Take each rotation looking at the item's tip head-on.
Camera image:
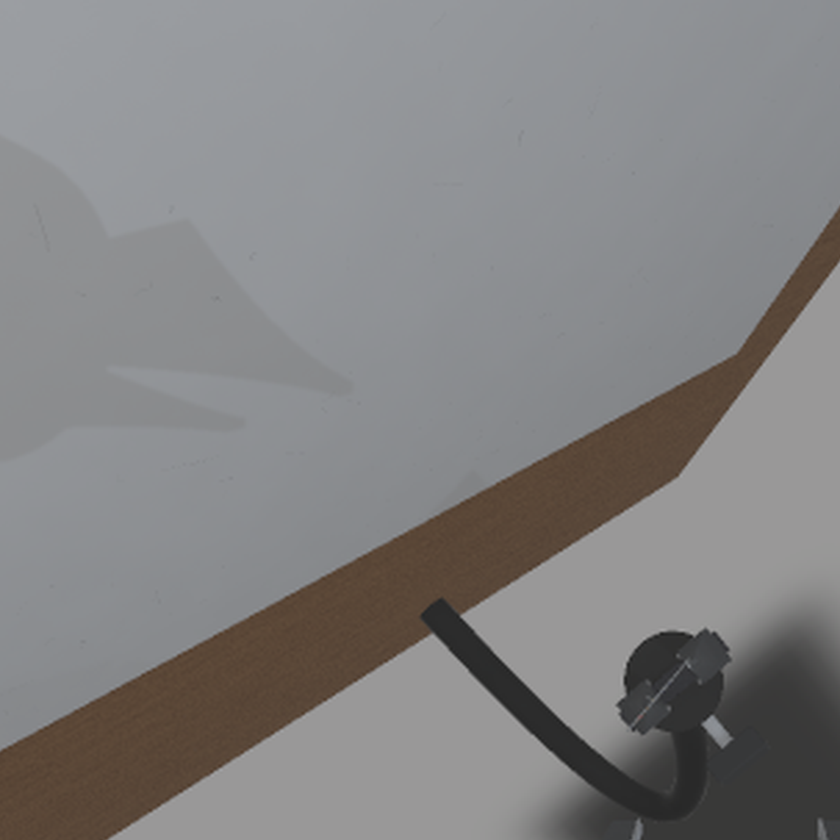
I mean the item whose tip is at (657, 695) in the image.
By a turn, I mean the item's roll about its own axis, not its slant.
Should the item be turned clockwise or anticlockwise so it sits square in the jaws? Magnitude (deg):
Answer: Clockwise, 9 degrees
